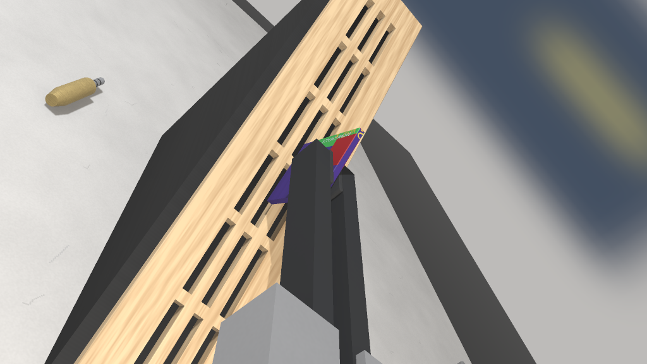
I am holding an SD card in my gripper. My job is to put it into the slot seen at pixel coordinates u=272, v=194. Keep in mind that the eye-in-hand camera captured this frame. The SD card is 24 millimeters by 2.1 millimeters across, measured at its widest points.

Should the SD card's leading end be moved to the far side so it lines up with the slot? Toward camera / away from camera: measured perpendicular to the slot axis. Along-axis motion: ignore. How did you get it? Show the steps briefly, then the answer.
Leading end at (288, 173), slot at (272, 194)
Gap along the axis ≈ 3.0 mm
Pushed straight in, it lands at (283, 175)
Its miss has a component of 15.8 px to the far side
Scale that way ≈ 2.49 px/mm
Offset = 15.8 / 2.49 = 6.3 mm
Answer: no

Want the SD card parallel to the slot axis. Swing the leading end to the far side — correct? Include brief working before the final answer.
Leading end at (288, 173)
30 mm back along its center line: (339, 162)
If it were straight, that would be at (346, 153)
The difference has a component of 9.3 px to the near side
At about 2.6 px/mm, that's 9.3 / 2.6 = 3.6 mm
Its back end leans asin(3.6 / 30) = 7° that way, so its leading end points to the far side
Answer: no

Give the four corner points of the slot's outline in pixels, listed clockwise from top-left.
(286, 162), (293, 169), (257, 228), (250, 222)

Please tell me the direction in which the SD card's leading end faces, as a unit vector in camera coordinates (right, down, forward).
[-0.54, 0.09, 0.84]

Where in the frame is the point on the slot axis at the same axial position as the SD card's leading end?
(277, 193)

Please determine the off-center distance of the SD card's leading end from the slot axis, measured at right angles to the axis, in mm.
8.1
